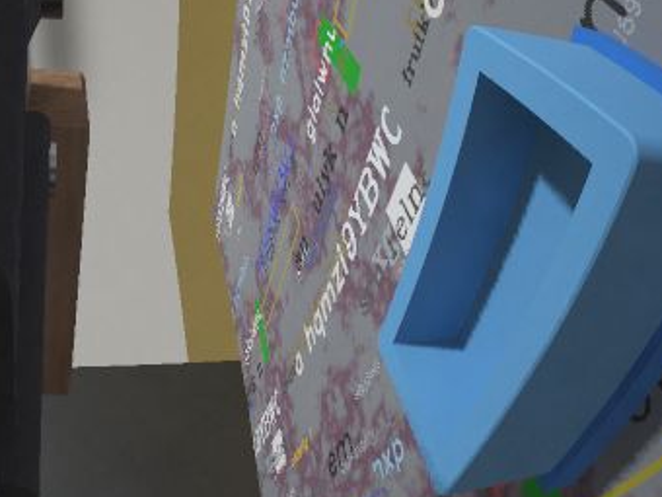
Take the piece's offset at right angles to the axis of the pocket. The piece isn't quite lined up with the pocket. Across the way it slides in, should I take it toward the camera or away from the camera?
toward

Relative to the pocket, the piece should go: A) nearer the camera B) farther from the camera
A

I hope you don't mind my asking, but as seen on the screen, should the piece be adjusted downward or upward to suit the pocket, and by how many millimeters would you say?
Downward, 7 mm

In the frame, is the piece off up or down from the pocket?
up

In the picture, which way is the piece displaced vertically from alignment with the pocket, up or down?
Up

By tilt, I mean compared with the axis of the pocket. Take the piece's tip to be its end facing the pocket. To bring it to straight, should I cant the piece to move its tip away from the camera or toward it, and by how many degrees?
Tip toward the camera, 5.8°

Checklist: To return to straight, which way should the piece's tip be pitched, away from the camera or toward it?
The tip should be pitched 5.8° toward the camera.

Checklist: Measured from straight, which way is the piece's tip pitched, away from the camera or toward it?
The tip is pitched 5.8° away from the camera.

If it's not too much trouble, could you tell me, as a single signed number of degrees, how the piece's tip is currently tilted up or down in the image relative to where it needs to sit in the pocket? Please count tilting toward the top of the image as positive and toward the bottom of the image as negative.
-4.0°

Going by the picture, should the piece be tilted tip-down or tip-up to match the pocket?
tip-up

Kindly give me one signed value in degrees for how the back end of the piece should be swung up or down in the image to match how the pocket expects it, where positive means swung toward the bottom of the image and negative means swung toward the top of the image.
+4.0°
